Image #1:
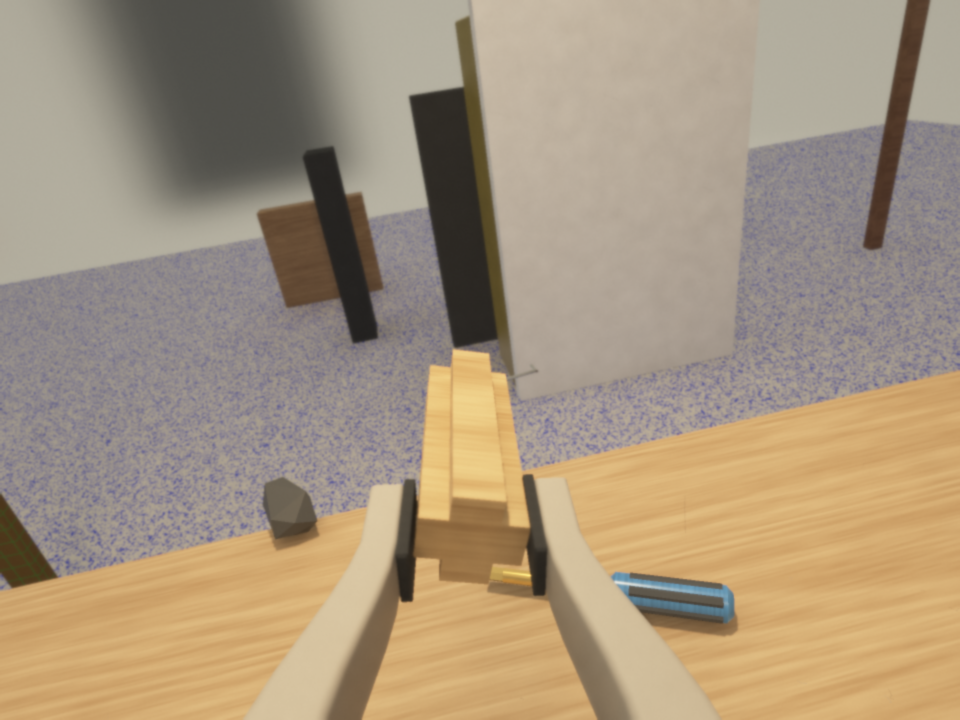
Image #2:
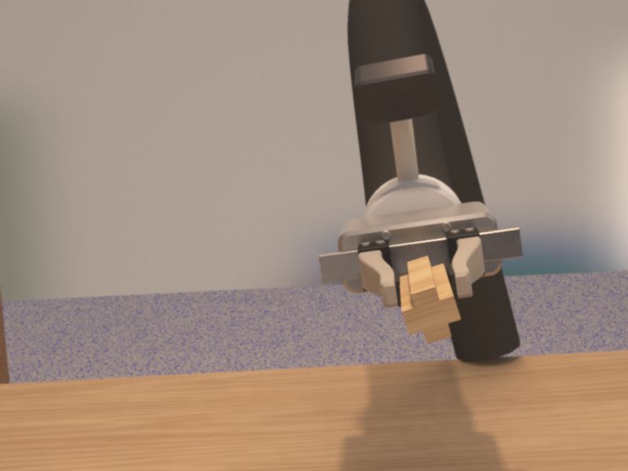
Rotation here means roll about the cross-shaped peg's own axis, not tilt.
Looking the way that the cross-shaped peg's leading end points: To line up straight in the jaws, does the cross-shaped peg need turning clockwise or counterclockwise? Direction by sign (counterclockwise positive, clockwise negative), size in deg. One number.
+9.9

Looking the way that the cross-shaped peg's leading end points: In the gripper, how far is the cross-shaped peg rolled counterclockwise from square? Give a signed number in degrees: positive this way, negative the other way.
-9.9

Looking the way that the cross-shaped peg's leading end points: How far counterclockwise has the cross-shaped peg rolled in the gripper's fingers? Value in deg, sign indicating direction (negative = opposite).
-9.9

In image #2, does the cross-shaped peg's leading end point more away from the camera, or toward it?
Toward
